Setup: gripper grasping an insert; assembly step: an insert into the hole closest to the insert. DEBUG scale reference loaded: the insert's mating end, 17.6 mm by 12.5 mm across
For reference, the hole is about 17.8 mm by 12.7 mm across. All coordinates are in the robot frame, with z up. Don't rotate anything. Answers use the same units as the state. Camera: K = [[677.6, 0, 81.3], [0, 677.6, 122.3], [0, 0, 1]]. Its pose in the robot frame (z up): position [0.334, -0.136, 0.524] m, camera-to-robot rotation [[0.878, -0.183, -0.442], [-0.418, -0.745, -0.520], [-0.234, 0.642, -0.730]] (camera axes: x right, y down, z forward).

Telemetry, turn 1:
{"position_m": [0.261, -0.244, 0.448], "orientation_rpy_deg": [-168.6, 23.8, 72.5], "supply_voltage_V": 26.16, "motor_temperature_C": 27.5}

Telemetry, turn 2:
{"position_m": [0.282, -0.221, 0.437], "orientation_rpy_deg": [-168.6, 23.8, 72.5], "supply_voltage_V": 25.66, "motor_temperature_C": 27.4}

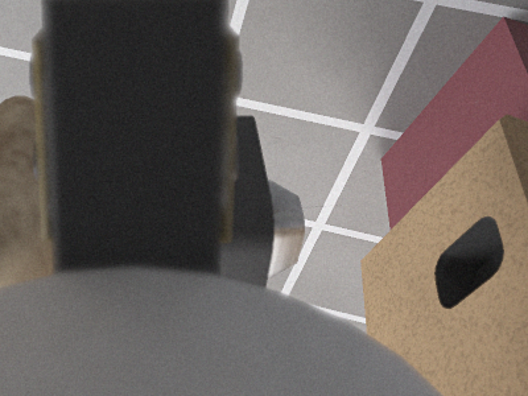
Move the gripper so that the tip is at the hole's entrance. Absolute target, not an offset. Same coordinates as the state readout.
[0.308, -0.239, 0.433]
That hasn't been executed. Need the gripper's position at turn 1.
[0.261, -0.244, 0.448]
